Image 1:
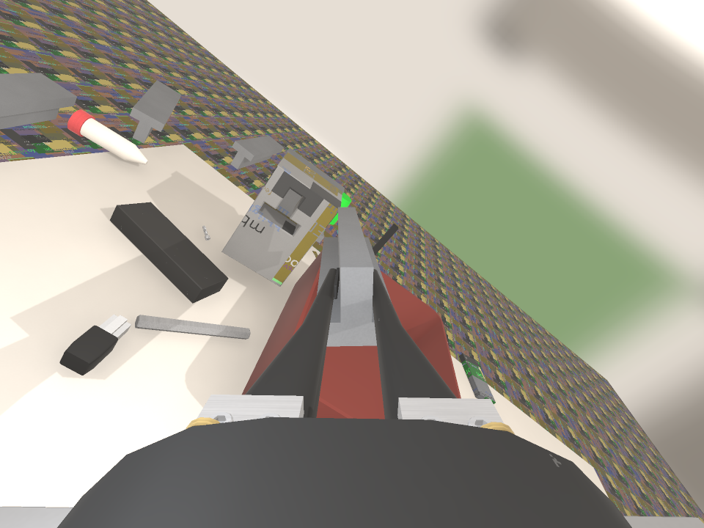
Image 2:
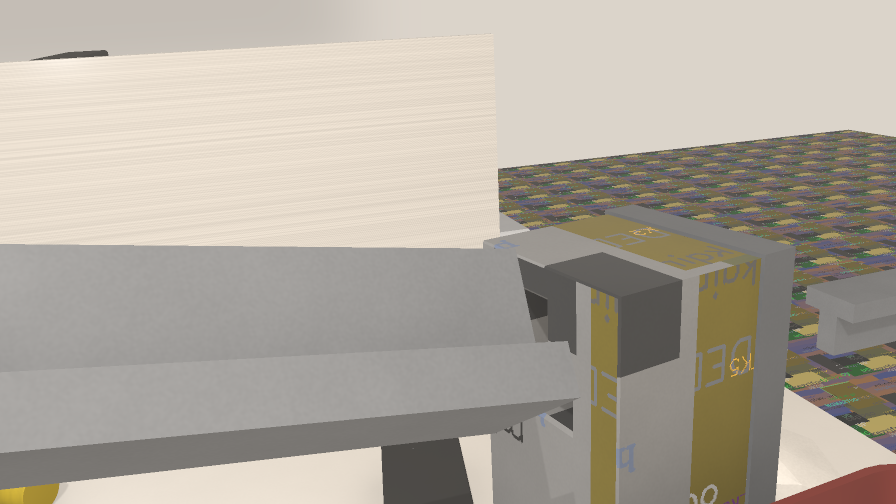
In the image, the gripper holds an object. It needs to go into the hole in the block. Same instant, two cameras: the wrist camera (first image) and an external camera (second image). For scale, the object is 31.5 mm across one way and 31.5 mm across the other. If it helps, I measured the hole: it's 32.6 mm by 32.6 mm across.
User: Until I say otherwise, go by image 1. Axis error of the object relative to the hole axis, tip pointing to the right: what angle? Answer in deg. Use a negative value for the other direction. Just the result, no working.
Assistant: 0
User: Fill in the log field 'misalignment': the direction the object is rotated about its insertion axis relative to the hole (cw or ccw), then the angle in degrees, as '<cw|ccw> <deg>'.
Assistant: ccw 36
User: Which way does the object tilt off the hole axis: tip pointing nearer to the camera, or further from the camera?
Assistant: further
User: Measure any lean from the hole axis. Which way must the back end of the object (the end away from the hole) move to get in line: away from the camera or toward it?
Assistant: Away from the camera
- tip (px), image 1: (346, 229)
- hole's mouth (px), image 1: (285, 209)
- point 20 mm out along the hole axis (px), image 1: (281, 219)
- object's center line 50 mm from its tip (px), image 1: (348, 249)
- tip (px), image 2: (517, 335)
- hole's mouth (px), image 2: (531, 352)
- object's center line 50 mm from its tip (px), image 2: (256, 348)
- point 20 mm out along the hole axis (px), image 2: (466, 371)
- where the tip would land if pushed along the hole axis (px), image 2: (639, 301)
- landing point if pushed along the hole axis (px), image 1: (347, 213)
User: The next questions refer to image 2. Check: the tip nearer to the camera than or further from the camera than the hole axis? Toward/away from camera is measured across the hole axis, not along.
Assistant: nearer
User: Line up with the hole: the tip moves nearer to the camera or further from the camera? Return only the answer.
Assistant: further
